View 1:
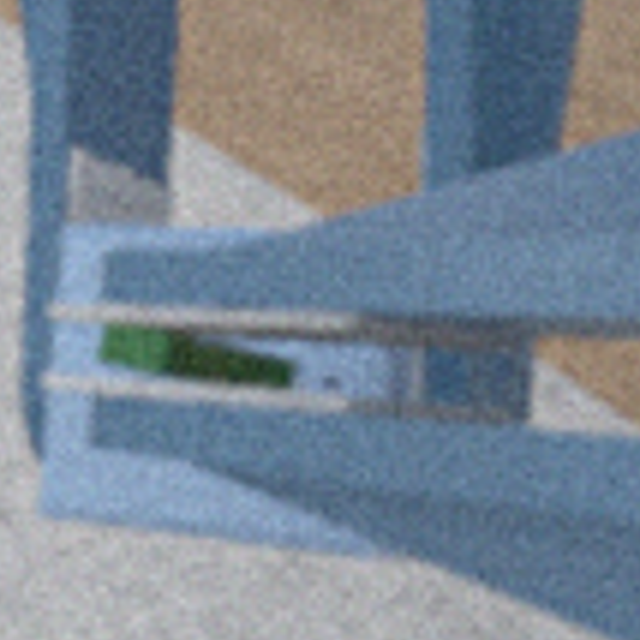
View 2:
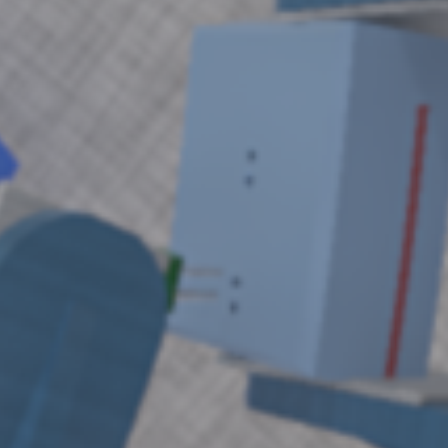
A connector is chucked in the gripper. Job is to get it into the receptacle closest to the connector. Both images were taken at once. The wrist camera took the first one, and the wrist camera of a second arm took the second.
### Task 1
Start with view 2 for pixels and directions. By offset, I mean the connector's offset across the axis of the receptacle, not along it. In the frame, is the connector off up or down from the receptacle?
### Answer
up
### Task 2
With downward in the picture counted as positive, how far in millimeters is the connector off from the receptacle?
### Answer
-1 mm
